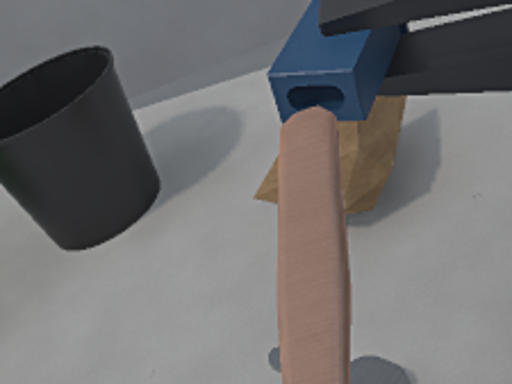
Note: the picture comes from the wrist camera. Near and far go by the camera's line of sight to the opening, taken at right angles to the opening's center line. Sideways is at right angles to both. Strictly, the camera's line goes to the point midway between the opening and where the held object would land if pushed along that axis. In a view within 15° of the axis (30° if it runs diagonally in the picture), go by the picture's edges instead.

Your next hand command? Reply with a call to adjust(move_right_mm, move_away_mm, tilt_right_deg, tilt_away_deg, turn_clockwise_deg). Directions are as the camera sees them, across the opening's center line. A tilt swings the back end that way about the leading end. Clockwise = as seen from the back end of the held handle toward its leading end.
adjust(-0.2, 2.3, -16, 9, 7)
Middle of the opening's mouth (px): (315, 98)
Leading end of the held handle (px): (308, 115)
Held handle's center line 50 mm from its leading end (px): (314, 306)
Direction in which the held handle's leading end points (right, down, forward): [-0.03, -0.45, 0.89]
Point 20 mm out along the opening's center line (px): (285, 157)
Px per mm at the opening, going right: 4.8
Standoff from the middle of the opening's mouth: 9.0 mm
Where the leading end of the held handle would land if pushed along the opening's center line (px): (320, 90)
